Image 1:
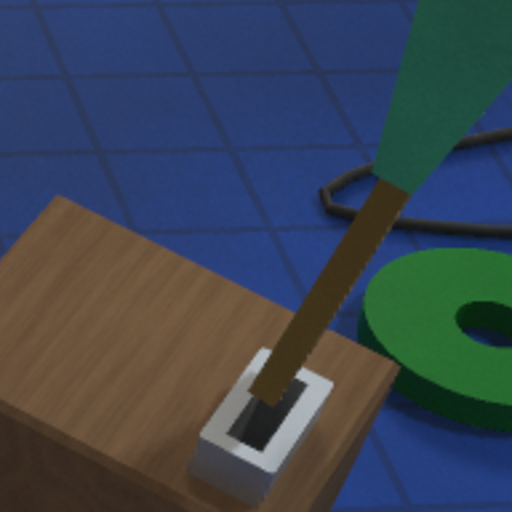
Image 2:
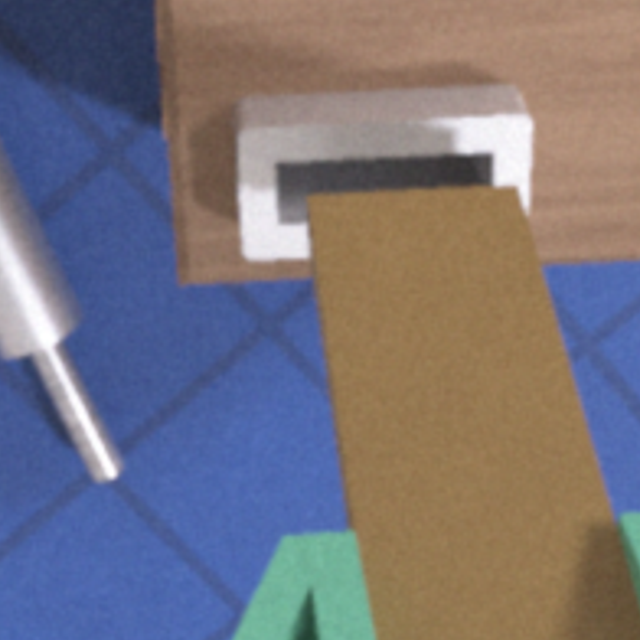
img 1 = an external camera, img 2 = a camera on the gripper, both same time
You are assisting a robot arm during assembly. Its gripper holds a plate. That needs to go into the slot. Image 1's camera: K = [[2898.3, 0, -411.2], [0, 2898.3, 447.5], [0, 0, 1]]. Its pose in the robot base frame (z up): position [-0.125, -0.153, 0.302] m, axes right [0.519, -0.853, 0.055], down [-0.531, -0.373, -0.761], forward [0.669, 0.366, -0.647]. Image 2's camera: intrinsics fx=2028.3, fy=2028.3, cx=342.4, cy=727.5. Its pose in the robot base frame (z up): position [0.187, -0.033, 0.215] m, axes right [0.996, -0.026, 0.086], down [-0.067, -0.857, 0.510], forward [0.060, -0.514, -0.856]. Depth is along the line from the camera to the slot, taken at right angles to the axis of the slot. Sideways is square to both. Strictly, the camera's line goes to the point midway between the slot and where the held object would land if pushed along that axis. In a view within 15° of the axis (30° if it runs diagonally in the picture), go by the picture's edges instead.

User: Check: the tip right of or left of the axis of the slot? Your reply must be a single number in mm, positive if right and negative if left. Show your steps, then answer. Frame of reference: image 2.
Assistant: Tip at (411, 212), slot at (385, 188)
Gap along the axis ≈ 6.5 mm
Pushed straight in, it lands at (403, 180)
Its miss has a component of 19.2 px right
Scale that way ≈ 11.88 px/mm
Offset = 19.2 / 11.88 = 1.6 mm
So: +1.6

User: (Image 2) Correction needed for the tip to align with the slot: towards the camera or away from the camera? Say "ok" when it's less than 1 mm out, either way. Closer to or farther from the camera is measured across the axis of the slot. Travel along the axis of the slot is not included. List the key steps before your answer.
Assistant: Image 2: tip at (411, 212), slot at (385, 188)
Image 1: tip at (282, 368), slot at (267, 409)
Let g be the gap along the axis, d the offset away from image 2's camera, and s the offset to the right in image 2
s ≈ 1.6 mm
In image 2 it looks 2.4 mm out along the axis: 0.41 g + 0.91 d - 0.01 s = 2.4
In image 1 it looks 6.0 mm out along the axis: 0.78 g + 0.08 d + 0.62 s = 6.0
Solving: g = 6.4 mm, d = -0.2 mm
So: ok

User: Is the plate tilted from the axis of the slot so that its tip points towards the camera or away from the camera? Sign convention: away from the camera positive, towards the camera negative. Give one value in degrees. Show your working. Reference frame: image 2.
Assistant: If it were straight, the plate would be seen about 25° from end-on
It's seen about 31° from end-on
Its back end leans 31 - 25 = 6° away from the camera, so its tip points towards the camera
So: -6

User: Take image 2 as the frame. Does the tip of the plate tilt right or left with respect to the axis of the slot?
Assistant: right

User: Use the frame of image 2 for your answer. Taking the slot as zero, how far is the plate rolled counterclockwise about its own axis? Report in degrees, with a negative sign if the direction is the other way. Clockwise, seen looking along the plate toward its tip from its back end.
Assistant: 0

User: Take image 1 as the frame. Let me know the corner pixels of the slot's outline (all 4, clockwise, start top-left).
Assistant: (273, 366), (308, 384), (261, 453), (225, 434)

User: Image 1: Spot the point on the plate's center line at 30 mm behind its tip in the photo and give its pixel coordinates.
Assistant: (376, 218)

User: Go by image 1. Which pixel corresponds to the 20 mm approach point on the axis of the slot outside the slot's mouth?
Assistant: (314, 304)

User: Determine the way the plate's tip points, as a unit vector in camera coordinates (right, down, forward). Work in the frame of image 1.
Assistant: [-0.25, 0.65, 0.72]

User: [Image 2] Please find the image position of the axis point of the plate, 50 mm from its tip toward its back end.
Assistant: (496, 611)

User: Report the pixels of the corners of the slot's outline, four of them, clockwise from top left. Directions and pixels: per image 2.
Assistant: (274, 162), (495, 151), (493, 214), (277, 225)

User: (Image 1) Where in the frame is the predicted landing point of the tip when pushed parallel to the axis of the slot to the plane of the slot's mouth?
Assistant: (267, 401)

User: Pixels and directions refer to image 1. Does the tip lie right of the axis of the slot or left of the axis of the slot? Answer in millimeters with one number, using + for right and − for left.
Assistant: -0.5

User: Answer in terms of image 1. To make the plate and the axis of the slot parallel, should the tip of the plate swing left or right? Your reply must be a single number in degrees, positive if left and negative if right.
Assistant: -6
